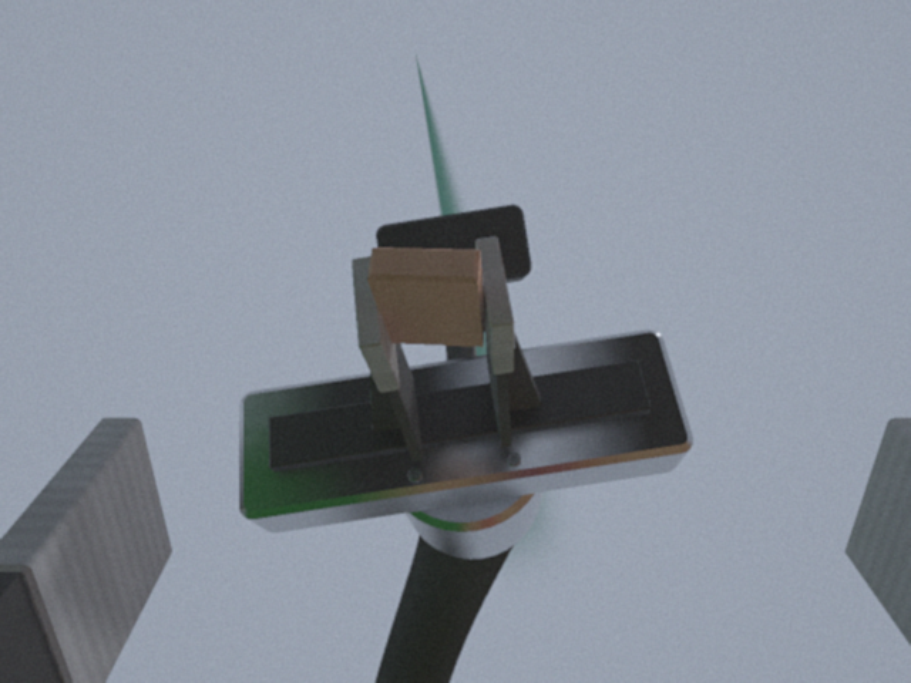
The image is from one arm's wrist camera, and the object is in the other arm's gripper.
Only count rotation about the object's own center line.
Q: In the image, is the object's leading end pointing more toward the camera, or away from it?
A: toward

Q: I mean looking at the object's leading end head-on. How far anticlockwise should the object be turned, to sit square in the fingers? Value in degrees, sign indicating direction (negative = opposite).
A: 12

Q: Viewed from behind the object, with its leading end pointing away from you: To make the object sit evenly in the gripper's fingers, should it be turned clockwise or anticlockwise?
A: clockwise

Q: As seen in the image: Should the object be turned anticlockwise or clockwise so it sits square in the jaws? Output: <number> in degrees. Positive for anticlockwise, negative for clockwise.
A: 12

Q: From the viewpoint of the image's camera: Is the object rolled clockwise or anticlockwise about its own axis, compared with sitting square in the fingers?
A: clockwise
